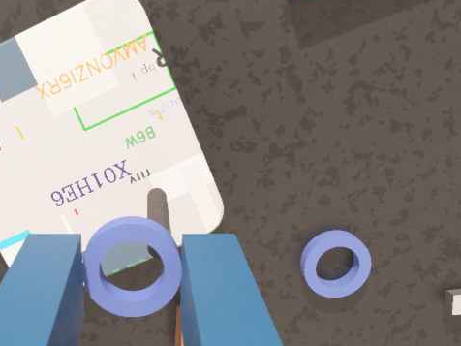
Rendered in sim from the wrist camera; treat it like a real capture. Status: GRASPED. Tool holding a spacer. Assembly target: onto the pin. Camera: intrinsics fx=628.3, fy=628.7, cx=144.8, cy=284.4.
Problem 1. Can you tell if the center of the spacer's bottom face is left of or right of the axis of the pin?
left

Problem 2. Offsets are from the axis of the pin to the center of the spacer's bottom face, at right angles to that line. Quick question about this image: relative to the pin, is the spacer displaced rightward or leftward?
It's displaced leftward.

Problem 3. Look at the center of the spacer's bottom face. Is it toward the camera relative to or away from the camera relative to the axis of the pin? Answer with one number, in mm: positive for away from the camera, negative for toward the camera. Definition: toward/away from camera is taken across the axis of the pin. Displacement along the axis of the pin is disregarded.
+2

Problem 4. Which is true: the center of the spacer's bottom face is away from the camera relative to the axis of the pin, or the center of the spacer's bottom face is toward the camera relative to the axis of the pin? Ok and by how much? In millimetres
away, 2 mm
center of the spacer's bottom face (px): [132, 262]
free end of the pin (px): [160, 249]
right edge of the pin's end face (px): [166, 249]
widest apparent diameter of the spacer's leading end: 96 px
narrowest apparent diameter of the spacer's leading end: 90 px
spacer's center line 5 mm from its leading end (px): [131, 269]
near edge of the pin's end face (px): [160, 243]
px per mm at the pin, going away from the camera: 3.7
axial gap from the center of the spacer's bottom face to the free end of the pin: 4 mm
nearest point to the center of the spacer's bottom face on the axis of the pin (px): [160, 254]
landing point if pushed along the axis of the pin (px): [132, 257]
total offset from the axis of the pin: 7 mm
